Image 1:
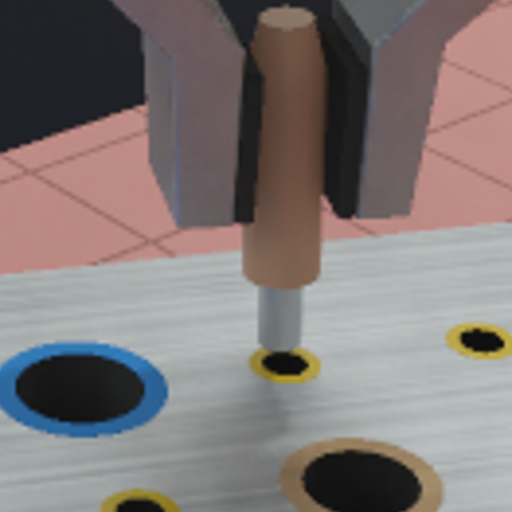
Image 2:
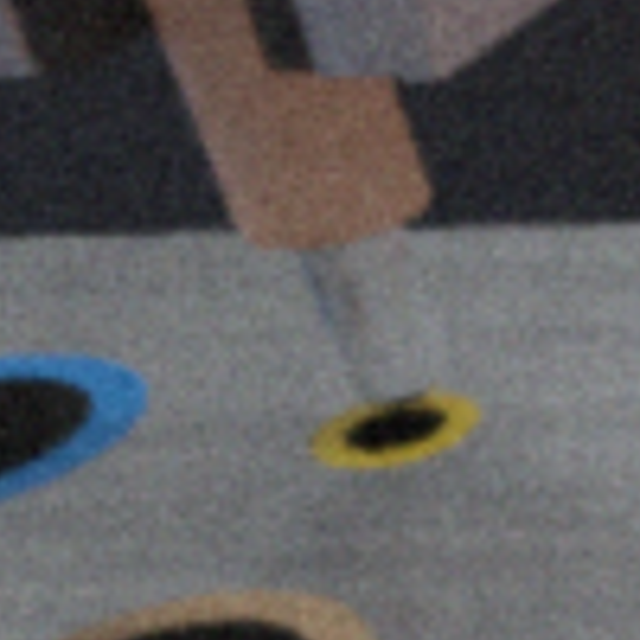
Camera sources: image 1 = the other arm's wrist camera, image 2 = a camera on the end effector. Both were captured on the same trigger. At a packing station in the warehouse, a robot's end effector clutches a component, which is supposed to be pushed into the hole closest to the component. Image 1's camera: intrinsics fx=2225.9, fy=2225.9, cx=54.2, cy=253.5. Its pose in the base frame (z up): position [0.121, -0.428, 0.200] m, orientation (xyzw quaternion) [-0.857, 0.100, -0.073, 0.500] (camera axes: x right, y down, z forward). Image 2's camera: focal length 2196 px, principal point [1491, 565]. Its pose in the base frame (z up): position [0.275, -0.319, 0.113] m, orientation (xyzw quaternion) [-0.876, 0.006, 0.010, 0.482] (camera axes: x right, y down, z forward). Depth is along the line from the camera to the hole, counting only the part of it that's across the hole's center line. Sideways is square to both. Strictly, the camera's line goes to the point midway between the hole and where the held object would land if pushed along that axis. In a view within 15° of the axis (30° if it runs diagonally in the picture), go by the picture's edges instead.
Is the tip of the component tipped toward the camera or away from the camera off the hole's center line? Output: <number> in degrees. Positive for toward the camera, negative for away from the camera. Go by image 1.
-0.5

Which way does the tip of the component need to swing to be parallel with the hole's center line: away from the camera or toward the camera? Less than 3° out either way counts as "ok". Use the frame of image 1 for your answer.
ok

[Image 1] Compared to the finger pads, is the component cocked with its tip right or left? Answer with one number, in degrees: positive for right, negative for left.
3.2

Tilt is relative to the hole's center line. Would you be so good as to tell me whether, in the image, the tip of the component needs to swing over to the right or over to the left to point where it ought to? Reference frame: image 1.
It needs to swing 3.1° over to the left.

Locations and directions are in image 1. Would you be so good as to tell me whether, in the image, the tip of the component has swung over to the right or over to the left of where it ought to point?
It has swung 3.1° over to the right.

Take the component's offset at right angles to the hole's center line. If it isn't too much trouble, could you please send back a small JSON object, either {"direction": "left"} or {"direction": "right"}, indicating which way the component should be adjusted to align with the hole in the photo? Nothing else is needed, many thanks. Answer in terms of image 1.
{"direction": "right"}

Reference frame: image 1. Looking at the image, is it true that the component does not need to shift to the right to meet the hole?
No

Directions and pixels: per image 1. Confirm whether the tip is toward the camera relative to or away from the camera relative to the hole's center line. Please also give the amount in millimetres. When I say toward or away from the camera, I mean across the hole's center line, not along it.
away, 2 mm

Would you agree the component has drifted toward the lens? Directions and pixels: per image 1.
No
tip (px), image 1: [279, 345]
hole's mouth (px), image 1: [285, 364]
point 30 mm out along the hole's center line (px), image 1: [303, 149]
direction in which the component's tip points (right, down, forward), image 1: [0.03, 0.87, 0.49]
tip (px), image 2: [404, 391]
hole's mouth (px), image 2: [395, 429]
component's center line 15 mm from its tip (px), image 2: [312, 146]
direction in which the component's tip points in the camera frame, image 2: [0.08, 0.85, 0.52]
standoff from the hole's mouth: 1 mm
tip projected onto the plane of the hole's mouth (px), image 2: [411, 411]
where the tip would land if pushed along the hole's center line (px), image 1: [278, 354]

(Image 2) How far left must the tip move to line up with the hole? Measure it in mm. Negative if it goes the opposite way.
1

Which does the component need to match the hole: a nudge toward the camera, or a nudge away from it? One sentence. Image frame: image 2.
It needs a nudge toward the camera.

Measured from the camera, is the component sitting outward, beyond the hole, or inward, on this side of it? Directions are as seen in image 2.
Outward
